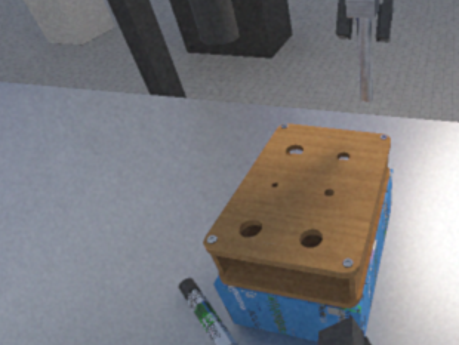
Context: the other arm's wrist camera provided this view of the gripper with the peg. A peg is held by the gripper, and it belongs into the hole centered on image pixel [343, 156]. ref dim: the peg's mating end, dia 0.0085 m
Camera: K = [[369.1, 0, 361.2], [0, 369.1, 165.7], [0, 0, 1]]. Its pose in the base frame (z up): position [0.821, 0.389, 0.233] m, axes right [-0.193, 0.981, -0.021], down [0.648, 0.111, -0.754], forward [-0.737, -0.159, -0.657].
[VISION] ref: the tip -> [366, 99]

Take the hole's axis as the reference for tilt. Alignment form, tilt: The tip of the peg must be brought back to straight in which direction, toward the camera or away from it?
The tip must be brought back 2° away from the camera.
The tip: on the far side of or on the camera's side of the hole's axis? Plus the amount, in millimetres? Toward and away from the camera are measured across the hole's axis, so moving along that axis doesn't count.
far side, 27.8 mm
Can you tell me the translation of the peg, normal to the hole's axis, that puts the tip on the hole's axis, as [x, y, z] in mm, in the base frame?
[30.9, -10.0, 0.0]
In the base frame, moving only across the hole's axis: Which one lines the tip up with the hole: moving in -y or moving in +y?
-y
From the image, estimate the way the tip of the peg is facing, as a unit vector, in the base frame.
[0.03, 0.03, -1.00]
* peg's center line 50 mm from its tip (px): [363, 22]
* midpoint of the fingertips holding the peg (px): [363, 39]
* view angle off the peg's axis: 61°
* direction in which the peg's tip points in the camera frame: [0.04, 0.78, 0.63]
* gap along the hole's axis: 25.1 mm
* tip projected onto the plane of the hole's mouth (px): [367, 130]
